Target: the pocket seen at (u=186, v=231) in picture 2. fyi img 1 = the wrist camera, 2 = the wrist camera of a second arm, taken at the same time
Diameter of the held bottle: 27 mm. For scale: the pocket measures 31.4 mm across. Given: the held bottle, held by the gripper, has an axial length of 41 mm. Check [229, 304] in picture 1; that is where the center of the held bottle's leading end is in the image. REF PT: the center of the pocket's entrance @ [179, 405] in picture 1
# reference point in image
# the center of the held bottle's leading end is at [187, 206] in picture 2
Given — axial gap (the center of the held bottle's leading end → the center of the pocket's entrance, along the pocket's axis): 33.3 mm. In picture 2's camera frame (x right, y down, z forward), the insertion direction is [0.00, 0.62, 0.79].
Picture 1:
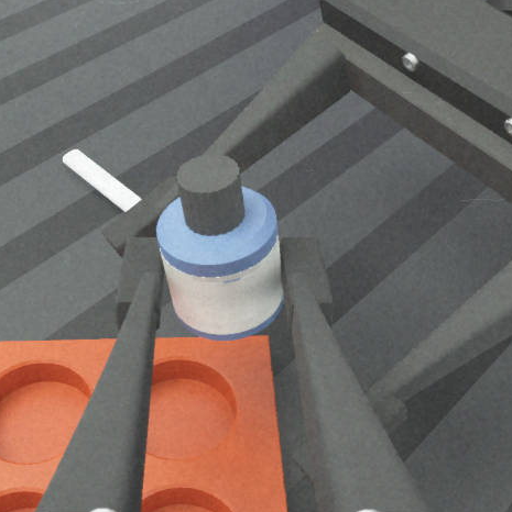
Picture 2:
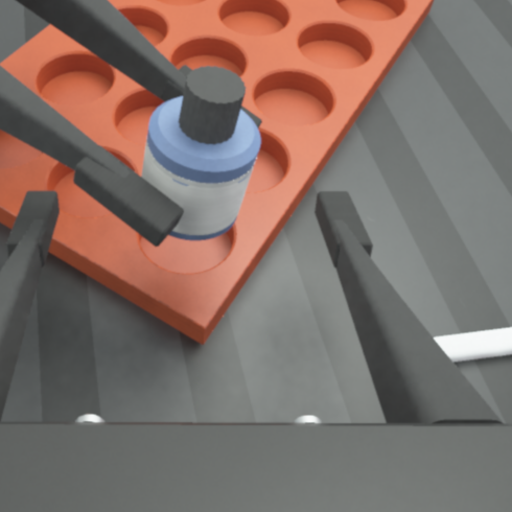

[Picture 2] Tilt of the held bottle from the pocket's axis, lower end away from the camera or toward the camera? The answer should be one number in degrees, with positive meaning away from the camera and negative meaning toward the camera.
-5
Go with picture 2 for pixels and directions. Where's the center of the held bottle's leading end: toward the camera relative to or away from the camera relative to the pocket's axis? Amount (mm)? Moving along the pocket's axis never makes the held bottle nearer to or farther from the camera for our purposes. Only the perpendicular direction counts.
Toward, 15.4 mm
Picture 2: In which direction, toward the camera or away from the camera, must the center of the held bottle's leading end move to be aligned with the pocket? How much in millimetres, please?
Away, 15.4 mm
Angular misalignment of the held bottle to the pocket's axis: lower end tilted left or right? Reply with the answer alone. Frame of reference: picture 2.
Left
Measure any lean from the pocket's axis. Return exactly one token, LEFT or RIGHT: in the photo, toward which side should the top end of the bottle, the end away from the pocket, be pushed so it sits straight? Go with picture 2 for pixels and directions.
LEFT
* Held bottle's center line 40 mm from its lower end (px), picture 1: [208, 176]
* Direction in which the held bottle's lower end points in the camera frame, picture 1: [0.14, 0.73, 0.67]
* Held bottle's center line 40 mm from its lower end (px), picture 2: [215, 87]
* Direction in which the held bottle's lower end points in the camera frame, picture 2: [-0.13, 0.67, 0.73]
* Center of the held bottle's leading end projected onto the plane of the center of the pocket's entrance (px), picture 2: [184, 271]
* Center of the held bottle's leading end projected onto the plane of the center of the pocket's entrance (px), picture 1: [226, 380]
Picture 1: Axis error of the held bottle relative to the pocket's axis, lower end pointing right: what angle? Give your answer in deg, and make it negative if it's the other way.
+8
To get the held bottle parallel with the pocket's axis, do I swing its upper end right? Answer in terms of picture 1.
Yes
